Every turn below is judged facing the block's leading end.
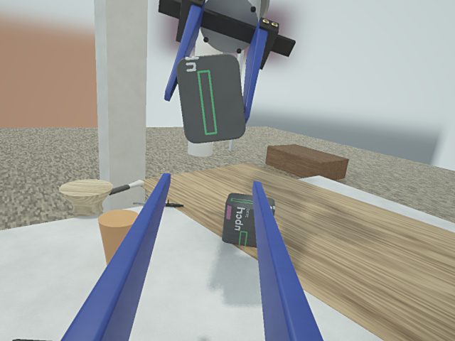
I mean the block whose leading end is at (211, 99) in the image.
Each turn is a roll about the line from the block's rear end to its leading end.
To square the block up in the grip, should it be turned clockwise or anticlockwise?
clockwise
